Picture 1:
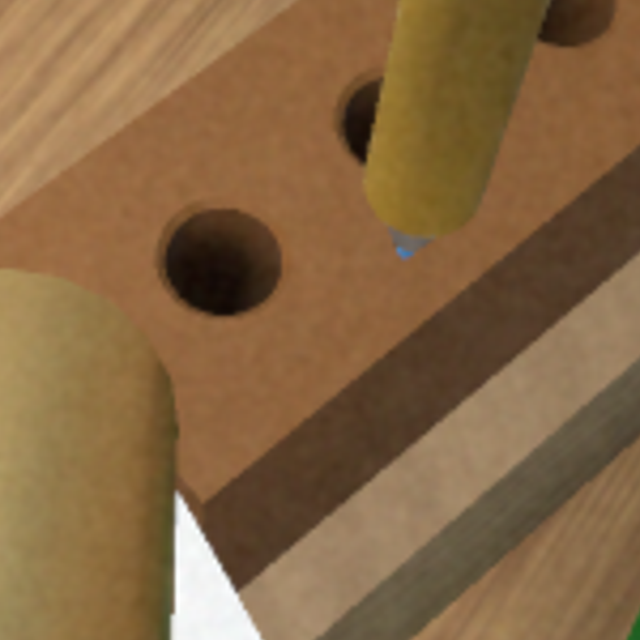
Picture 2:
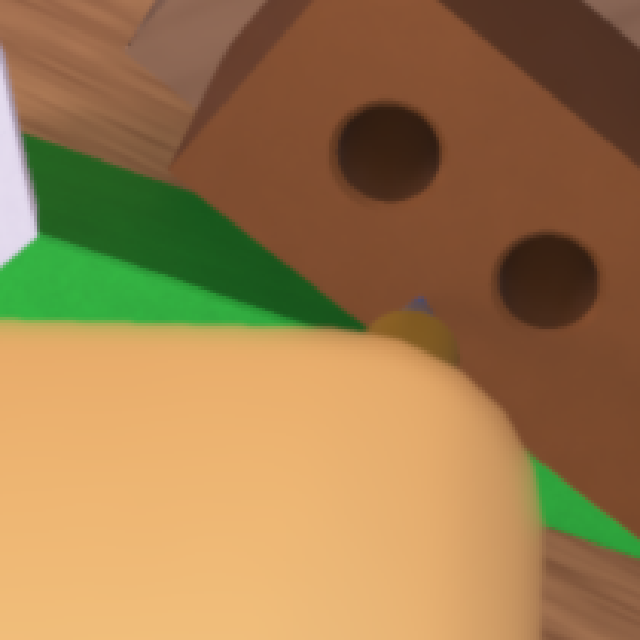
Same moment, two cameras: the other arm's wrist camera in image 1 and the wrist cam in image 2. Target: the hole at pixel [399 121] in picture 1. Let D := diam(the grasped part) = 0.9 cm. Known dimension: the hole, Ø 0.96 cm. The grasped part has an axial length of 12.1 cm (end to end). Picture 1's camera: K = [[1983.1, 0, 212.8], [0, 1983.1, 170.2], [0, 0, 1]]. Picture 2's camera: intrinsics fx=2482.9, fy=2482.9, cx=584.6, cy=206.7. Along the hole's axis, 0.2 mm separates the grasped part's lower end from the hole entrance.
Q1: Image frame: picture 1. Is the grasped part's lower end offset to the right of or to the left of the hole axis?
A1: right

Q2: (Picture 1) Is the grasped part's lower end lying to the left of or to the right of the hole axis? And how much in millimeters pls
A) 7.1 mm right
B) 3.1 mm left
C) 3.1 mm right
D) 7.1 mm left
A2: C

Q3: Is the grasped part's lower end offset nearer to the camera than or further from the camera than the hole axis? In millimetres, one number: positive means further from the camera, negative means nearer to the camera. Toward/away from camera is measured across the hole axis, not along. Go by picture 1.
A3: -11.7

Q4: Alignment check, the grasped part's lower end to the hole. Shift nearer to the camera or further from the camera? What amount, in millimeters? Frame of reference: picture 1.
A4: 11.7 mm further

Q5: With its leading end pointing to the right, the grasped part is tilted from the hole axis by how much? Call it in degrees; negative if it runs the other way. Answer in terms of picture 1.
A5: 0

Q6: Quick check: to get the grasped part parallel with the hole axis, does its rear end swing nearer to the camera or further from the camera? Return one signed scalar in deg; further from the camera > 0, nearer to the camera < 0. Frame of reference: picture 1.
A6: 1
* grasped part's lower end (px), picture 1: (404, 253)
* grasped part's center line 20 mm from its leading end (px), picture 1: (435, 141)
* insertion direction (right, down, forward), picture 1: [-0.03, 0.45, 0.89]
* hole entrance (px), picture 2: (548, 285)
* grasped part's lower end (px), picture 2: (420, 301)
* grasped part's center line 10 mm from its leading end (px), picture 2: (411, 343)
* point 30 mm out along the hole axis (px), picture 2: (542, 421)
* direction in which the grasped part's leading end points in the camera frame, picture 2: [0.02, -0.34, 0.94]
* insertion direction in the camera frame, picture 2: [0.00, -0.34, 0.94]
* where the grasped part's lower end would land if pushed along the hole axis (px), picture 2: (420, 301)
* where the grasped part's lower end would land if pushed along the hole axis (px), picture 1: (404, 253)
